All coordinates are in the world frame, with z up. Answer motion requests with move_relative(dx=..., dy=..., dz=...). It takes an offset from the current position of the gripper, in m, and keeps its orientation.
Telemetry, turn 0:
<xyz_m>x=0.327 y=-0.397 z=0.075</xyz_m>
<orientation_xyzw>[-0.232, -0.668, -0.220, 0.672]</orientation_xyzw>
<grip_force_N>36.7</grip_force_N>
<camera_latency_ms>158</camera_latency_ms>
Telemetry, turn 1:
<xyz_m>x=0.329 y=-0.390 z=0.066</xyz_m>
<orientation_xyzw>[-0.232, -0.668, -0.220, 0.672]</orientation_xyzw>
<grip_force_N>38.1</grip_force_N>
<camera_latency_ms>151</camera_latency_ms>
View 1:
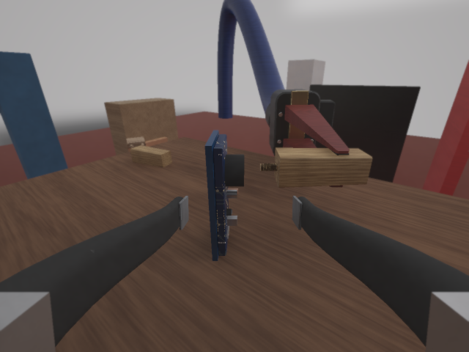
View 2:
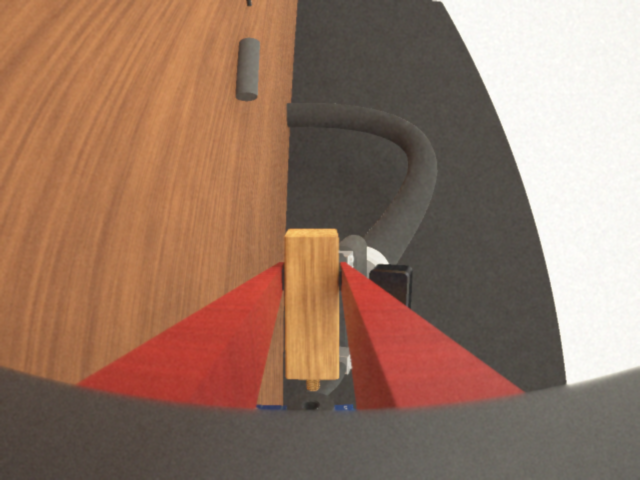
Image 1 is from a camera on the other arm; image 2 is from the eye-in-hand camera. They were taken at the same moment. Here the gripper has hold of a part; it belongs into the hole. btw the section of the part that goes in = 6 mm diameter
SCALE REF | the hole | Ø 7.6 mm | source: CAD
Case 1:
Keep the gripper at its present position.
move_relative(dx=0.000, dy=0.000, dz=0.000)
